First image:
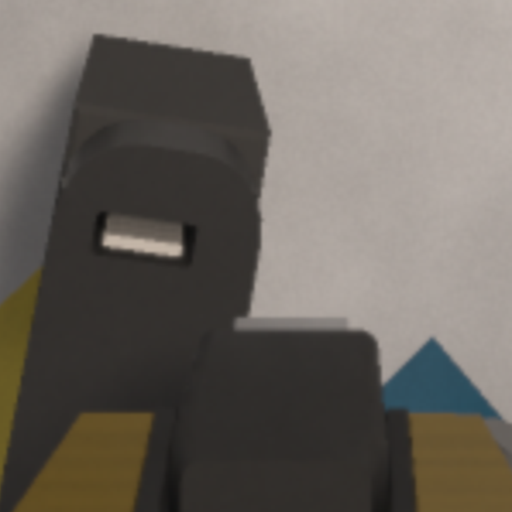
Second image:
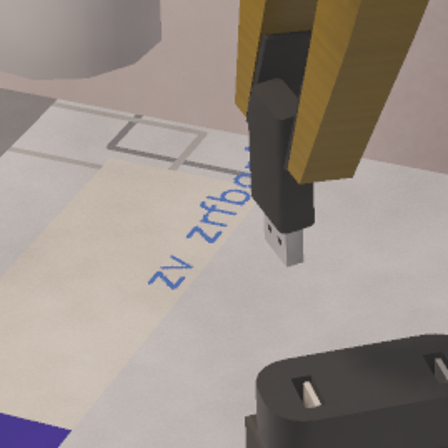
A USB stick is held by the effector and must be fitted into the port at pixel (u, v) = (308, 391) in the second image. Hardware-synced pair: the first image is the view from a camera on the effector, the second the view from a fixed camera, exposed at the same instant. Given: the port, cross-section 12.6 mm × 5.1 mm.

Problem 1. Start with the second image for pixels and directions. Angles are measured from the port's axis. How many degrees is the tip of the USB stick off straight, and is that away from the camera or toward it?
7°, away from the camera
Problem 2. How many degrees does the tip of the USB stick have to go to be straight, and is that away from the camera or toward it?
7°, toward the camera
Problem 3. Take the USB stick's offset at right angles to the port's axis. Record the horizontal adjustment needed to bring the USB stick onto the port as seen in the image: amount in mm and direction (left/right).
5.1 mm right
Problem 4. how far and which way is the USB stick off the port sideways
5.1 mm left
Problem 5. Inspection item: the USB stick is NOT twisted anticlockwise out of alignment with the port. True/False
False
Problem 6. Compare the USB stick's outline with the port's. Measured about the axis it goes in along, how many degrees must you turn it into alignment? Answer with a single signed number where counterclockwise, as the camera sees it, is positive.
-9 degrees
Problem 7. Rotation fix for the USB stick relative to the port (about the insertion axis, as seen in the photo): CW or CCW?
CW
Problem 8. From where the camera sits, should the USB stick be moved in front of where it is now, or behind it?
in front
